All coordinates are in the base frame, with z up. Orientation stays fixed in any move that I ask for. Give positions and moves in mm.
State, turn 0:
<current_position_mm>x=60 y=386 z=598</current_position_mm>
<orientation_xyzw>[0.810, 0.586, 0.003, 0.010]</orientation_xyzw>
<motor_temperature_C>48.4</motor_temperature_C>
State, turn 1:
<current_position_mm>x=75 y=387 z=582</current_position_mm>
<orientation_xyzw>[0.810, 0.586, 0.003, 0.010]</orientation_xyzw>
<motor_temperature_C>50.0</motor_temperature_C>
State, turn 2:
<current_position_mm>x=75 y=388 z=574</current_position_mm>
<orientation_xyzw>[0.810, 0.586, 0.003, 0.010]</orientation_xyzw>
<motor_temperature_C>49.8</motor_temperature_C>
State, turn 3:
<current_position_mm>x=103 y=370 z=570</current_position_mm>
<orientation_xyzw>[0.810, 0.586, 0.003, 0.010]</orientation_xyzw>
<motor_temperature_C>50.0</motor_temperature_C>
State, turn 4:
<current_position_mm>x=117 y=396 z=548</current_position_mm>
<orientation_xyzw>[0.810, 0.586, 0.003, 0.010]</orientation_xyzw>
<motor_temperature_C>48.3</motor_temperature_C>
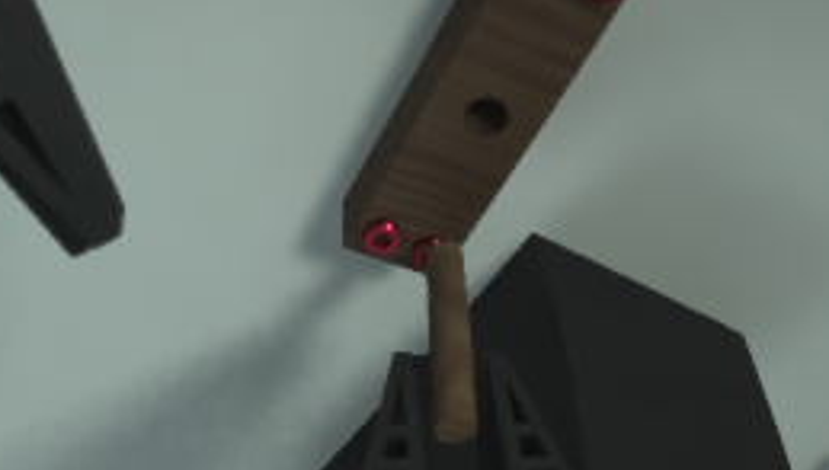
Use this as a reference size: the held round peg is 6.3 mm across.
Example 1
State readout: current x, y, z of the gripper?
x=117 y=396 z=548
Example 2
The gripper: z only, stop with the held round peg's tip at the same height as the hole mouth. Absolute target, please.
x=117 y=396 z=543
